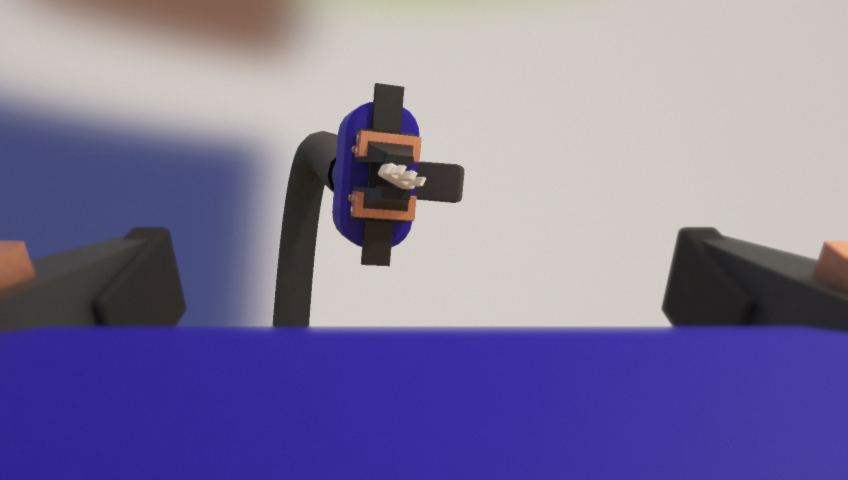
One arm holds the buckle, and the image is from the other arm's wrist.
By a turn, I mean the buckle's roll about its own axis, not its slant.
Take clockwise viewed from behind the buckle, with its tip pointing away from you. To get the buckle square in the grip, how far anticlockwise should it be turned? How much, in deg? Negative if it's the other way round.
-24
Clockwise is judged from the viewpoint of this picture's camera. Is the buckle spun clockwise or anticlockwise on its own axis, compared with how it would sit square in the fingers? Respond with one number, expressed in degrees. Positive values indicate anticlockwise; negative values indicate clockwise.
-24
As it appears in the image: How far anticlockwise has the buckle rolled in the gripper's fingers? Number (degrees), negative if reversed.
-24
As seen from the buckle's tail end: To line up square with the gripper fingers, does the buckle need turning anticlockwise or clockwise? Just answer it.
clockwise
